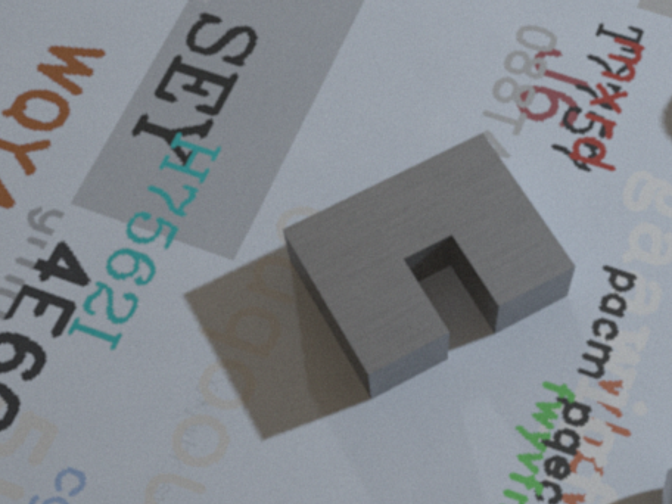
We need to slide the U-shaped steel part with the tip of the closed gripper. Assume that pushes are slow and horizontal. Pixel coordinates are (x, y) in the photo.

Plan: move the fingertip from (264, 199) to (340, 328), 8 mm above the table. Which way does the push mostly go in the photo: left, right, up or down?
down

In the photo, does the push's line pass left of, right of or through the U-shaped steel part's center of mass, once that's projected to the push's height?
Left of it

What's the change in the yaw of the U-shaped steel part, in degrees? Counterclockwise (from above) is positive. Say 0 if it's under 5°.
39
